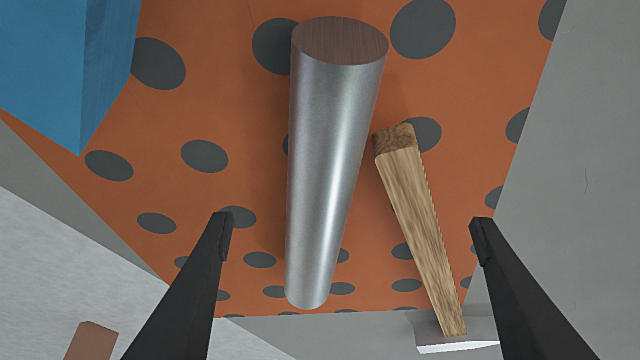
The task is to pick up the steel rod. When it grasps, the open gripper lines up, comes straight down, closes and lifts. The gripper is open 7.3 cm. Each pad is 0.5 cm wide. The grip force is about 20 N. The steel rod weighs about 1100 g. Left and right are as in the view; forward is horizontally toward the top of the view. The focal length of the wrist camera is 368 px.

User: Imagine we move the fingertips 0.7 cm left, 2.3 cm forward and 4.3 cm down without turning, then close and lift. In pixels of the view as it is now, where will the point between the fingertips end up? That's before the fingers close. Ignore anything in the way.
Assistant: (331, 76)

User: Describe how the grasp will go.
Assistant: It swings in the fingers, since they grip too far from its center of mass.

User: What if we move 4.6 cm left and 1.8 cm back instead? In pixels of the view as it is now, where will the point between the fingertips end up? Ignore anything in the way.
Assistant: (216, 247)

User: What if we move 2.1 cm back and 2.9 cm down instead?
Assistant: (345, 189)
